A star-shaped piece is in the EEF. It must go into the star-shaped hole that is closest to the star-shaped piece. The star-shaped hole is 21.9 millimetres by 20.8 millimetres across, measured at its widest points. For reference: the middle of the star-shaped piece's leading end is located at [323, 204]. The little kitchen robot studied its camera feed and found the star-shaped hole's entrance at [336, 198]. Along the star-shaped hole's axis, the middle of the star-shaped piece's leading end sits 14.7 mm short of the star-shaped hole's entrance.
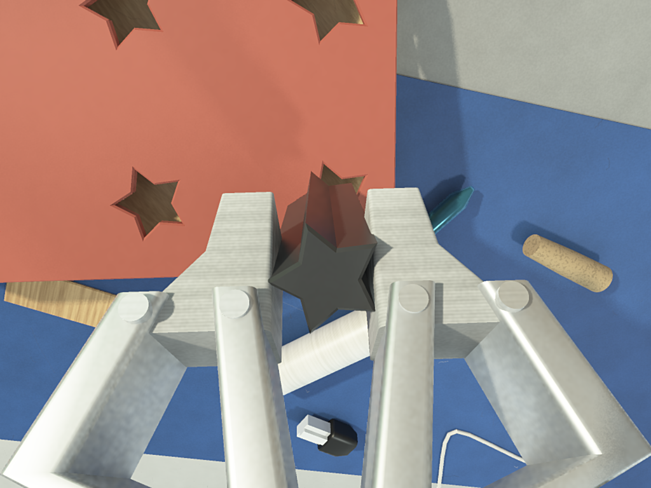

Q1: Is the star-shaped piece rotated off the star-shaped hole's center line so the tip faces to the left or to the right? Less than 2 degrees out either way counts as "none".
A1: none
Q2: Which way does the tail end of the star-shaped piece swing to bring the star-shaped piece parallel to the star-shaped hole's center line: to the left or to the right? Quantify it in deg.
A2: 0 degrees
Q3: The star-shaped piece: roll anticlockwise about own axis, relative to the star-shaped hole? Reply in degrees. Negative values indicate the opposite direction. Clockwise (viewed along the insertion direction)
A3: 0
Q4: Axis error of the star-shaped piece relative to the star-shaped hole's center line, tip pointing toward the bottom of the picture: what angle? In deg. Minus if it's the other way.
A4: 0
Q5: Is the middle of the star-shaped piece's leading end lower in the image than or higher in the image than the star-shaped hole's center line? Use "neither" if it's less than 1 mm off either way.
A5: Higher
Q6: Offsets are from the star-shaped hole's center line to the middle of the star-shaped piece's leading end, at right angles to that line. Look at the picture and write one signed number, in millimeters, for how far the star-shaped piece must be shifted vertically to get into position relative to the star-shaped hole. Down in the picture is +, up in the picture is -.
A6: +1.3 mm
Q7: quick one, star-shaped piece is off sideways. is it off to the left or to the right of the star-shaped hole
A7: to the left
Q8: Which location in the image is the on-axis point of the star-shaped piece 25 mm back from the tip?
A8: [324, 225]
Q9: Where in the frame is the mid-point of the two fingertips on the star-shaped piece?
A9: [321, 221]
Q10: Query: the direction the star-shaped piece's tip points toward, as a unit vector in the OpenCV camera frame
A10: [-0.02, -0.28, 0.96]
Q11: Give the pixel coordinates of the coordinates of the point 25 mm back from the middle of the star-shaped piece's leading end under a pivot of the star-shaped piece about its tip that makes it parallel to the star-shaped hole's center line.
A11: [324, 225]
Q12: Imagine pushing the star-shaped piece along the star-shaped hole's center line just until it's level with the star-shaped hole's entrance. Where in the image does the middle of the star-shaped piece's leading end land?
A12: [322, 194]
